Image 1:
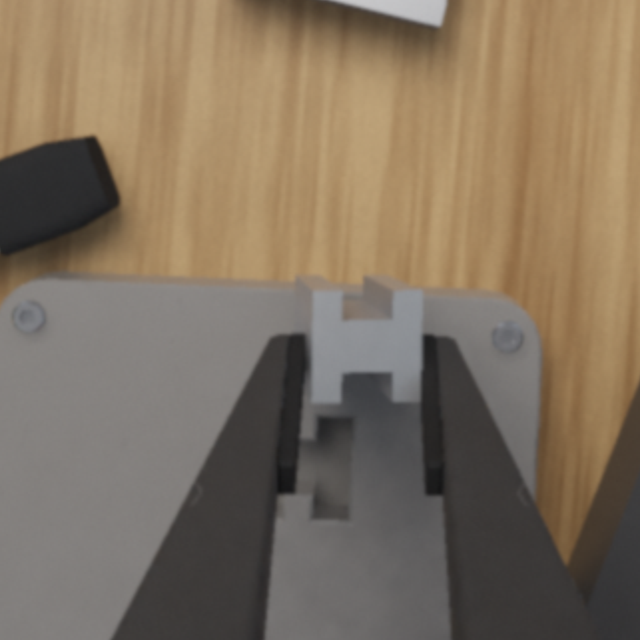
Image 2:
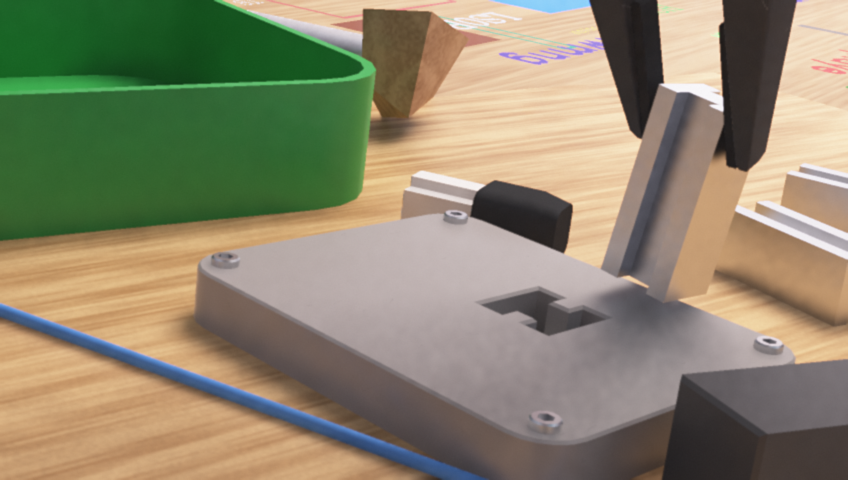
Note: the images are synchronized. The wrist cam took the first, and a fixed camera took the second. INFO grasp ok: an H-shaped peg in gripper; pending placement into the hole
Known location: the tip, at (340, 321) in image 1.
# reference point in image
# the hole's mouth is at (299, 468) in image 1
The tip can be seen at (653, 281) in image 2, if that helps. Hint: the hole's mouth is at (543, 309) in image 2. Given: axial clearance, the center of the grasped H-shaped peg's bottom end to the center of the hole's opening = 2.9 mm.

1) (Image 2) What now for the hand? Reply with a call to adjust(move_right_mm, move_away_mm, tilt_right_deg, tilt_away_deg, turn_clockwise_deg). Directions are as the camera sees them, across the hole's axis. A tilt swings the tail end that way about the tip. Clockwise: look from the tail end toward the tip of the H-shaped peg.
adjust(-17.3, -15.3, -8, 0, 2)
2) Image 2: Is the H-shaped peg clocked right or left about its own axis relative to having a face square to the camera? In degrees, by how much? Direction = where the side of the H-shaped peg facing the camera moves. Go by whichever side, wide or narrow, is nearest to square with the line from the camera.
29° left
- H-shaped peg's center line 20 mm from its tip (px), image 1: (355, 335)
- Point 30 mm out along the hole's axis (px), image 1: (287, 533)
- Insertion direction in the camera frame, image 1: [-0.04, -0.01, 1.00]
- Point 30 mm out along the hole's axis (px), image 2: (570, 132)
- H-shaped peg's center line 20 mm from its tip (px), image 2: (689, 173)
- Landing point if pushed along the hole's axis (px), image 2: (650, 297)
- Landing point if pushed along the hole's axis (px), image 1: (341, 318)
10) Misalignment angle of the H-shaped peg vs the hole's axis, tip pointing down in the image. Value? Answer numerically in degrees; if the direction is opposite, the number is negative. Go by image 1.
+4
